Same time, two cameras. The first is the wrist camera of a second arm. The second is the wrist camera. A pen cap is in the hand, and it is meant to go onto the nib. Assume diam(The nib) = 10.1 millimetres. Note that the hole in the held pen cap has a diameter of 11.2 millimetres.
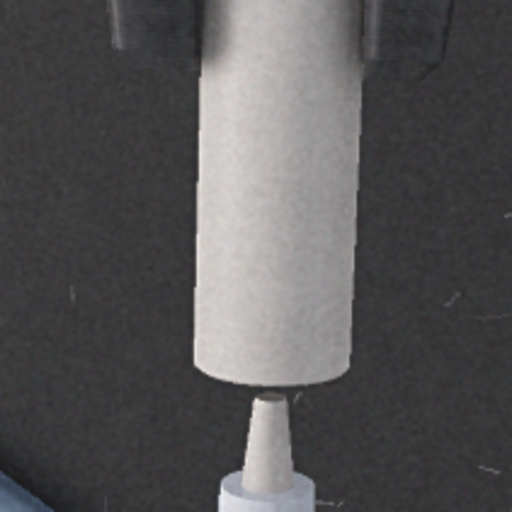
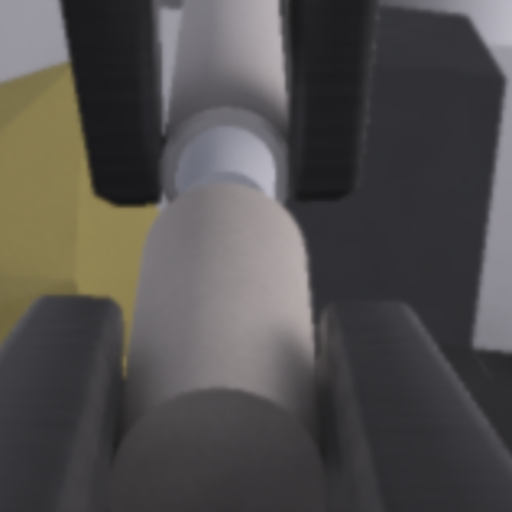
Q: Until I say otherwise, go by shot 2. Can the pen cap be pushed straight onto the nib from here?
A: Yes. It's lined up and straight, so push it straight on.
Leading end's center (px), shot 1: [271, 364]
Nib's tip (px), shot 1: [270, 397]
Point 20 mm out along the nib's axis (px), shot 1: [277, 192]
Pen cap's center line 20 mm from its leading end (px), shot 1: [278, 158]
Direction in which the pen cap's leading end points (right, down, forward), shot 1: [-0.04, 0.98, 0.19]
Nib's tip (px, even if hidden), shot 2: [224, 249]
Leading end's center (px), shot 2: [223, 261]
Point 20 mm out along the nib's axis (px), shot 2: [221, 334]
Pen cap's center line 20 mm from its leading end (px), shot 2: [221, 350]
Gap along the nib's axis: 3 mm
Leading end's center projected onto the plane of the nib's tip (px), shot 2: [224, 249]
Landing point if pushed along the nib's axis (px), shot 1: [270, 397]
